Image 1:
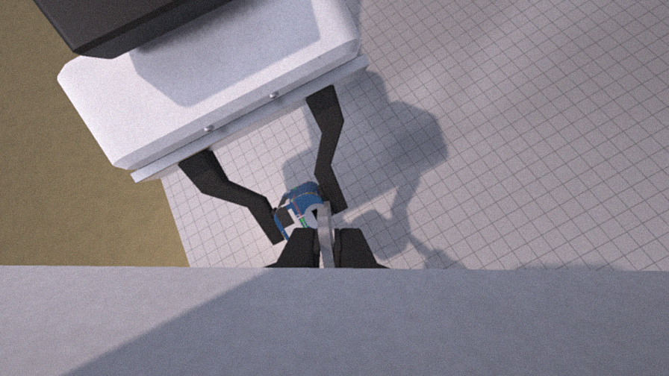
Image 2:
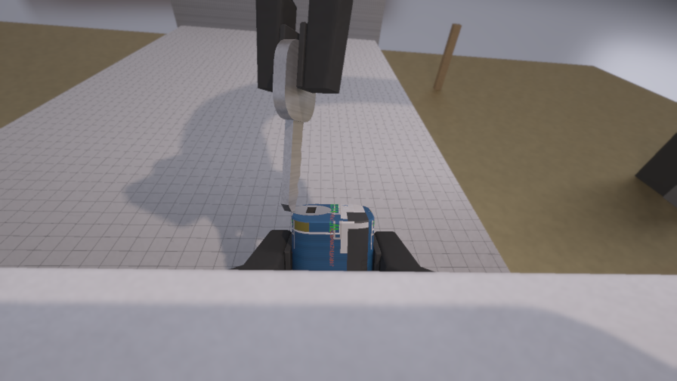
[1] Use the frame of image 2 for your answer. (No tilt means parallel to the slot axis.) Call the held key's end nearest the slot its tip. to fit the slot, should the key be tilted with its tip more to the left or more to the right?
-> right
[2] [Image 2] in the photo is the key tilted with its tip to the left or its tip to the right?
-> left
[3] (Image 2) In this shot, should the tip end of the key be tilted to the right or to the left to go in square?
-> It should be tilted to the right.
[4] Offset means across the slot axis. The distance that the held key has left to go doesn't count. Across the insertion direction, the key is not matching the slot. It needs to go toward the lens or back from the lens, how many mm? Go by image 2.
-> Back from the lens, 1.3 mm.
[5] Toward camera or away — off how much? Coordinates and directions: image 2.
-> 1.3 mm toward the camera.
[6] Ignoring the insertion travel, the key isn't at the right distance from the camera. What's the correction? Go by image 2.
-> Move it farther from the camera.
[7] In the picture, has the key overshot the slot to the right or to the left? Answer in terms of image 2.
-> It has overshot to the left.
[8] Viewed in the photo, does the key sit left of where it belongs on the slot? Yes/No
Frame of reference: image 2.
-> Yes
